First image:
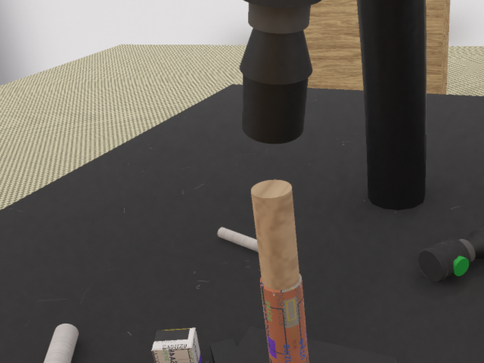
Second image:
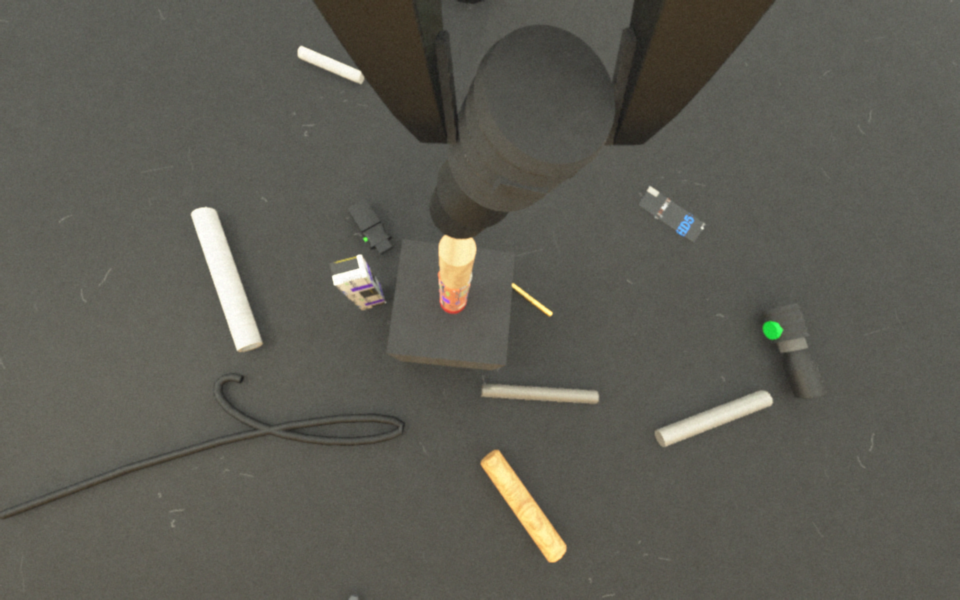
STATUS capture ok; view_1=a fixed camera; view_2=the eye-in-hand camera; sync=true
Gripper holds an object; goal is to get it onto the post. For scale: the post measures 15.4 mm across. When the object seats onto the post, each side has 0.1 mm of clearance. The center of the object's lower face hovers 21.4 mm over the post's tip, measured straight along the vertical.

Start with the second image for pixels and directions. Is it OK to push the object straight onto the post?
No. Tilt the object's top 11° left and 8° farther from the camera, pivoting on its bottom. Shift the object 7.9 mm closer to the camera. Then guide it straight on.
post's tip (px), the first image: (271, 188)
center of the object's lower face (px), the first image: (272, 127)
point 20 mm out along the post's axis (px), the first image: (266, 139)
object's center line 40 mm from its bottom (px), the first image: (278, 22)
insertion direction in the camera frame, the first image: [0.12, 0.90, 0.42]
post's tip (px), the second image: (457, 248)
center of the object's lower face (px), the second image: (459, 209)
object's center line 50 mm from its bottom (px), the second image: (502, 155)
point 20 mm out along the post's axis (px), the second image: (458, 230)
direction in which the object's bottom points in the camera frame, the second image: [-0.26, 0.06, 0.96]
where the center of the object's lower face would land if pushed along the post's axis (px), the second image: (458, 230)
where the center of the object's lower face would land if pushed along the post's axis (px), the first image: (277, 179)
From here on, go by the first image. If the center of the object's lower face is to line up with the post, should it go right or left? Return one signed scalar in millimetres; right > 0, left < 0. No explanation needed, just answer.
-2.8
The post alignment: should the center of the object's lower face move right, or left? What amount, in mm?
left, 2.8 mm
